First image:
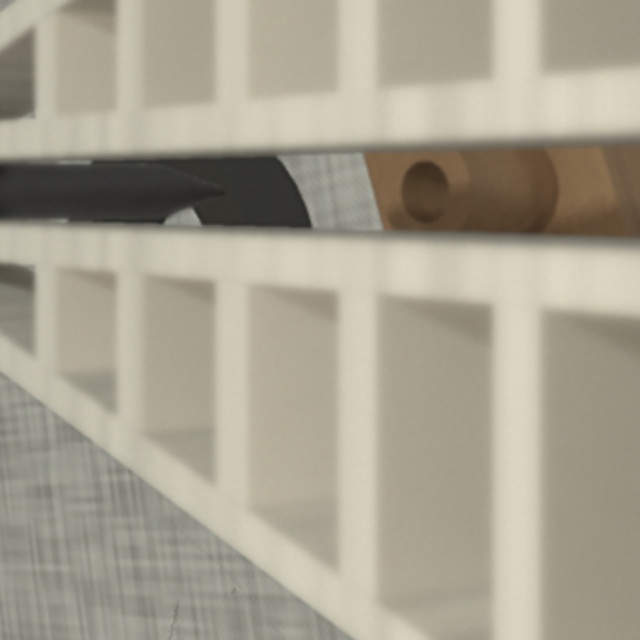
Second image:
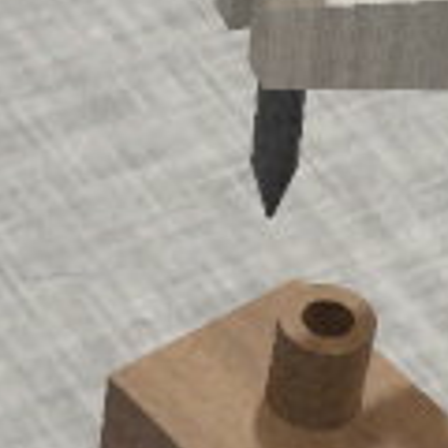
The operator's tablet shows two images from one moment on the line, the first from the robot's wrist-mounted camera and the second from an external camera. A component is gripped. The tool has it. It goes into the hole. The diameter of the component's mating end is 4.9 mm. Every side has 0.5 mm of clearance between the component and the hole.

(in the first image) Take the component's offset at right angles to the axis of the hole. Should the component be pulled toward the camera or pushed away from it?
pulled
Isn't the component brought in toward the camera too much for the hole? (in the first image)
No
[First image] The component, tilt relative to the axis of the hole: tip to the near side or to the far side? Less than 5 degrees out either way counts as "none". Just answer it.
none
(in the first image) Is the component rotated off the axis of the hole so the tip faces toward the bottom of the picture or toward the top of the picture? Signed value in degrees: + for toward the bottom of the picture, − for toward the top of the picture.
1
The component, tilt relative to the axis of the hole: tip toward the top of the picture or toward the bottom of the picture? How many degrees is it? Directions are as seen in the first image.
1 degree down
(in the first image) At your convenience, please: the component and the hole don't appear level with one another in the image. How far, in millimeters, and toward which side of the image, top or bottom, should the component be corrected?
Toward the bottom, 0.6 mm
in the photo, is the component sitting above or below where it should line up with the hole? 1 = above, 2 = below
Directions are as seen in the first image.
1
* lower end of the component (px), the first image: [222, 191]
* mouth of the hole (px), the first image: [424, 191]
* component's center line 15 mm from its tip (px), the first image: [85, 191]
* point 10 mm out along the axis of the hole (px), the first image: [346, 194]
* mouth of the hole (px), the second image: [327, 318]
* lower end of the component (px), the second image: [269, 215]
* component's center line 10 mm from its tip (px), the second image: [276, 142]
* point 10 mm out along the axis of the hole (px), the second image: [340, 251]
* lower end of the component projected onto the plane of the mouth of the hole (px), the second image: [251, 331]
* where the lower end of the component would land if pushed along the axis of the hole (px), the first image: [355, 187]
